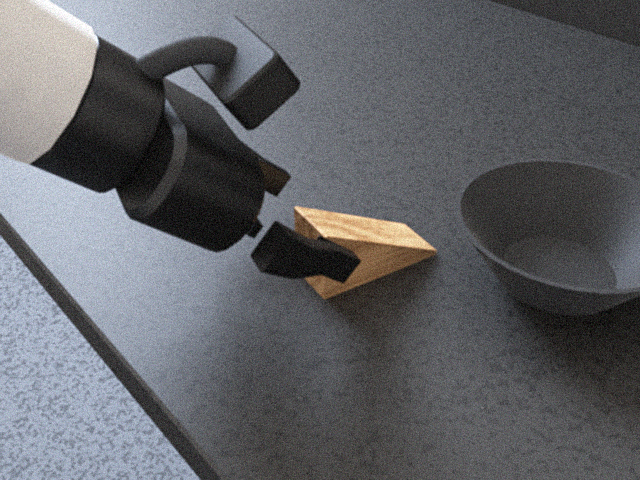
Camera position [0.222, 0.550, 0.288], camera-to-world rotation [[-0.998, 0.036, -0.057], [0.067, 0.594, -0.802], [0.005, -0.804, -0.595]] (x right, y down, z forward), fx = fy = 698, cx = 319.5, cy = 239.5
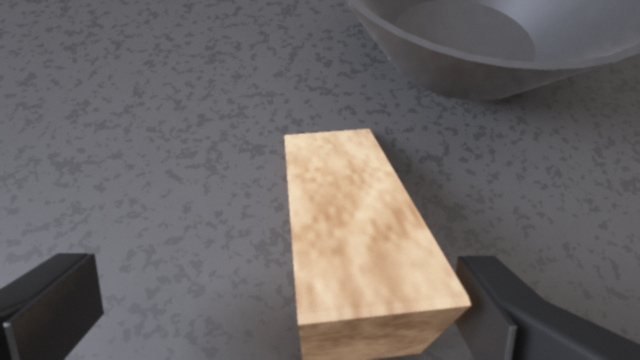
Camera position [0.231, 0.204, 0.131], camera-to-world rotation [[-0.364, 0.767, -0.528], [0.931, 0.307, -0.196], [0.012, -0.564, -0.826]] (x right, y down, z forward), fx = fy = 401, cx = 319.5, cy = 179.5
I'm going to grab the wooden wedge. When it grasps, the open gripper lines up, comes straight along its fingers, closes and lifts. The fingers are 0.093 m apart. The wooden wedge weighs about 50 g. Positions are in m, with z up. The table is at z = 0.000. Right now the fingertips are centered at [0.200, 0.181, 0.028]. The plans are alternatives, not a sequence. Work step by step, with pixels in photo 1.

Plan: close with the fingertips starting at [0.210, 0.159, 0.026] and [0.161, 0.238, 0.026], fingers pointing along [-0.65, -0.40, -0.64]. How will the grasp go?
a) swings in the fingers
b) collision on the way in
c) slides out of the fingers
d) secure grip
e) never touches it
Open fingertips: [296, 206] and [385, 278]
Their height above the table: 0.026 m
Way in: clear.
The fingers overlap it by 0.031 m from their tips.
Width at the pads: 0.037 m
Once gripped, the pads press on it head-on.
Weight: about 50 g
Center of mass: [351, 247]
The pads can hold that.
Answer: d

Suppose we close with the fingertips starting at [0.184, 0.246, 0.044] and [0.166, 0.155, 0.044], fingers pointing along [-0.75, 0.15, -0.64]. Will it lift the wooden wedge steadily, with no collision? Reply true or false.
Open fingertips: [348, 264] and [361, 178]
Their height above the table: 0.044 m
Way in: clear.
The fingers overlap it by 0.017 m from their tips.
They meet a corner or a slope.
That's too steep for friction to hold.
Answer: false

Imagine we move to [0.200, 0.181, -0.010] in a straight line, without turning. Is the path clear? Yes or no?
Path of the gripper's tip: [312, 222] to [312, 268]
Height above the table: 0.028 m to -0.010 m
After 0.022 m, a finger hits the table at [276, 221].
Answer: No
